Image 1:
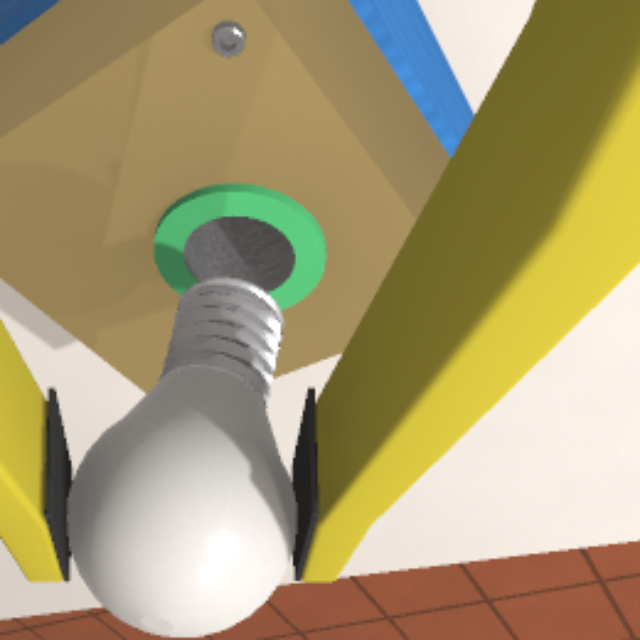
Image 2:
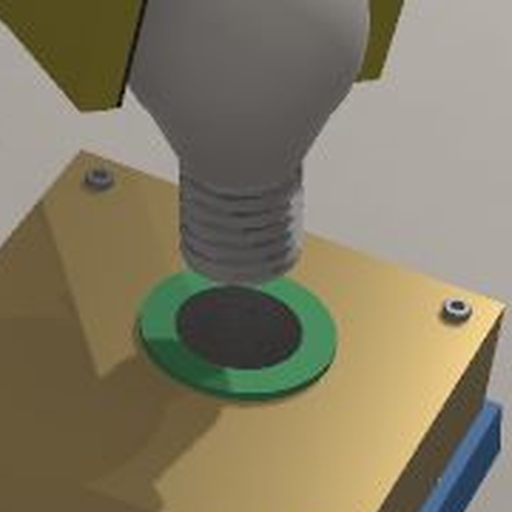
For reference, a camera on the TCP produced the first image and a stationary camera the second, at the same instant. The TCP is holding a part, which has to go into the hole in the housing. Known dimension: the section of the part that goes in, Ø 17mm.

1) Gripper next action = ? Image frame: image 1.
Tilt the part's tail end 6° right and 3° farther from the camera, pivoting on its leading end. Move the part 2.0 mm farther from the camera. Then push it straight in.
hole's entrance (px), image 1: x=239, y=258
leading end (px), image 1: x=232, y=314
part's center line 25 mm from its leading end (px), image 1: x=199, y=451
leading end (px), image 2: x=241, y=250
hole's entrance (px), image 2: x=239, y=327
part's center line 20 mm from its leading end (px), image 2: x=240, y=130
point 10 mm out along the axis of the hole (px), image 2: x=247, y=270
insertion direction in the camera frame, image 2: [-0.15, 0.68, 0.72]
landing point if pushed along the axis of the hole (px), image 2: x=231, y=318
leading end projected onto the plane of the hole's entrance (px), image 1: x=239, y=249
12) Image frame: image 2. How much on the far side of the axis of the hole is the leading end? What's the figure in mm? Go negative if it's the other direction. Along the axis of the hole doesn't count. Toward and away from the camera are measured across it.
1.7
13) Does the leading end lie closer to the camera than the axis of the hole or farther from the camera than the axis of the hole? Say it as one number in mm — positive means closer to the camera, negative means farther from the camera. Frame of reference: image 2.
-1.7
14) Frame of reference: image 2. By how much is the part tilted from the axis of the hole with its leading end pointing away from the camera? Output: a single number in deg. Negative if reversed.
1
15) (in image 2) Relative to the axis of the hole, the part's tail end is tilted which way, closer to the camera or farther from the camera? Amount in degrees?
1° closer
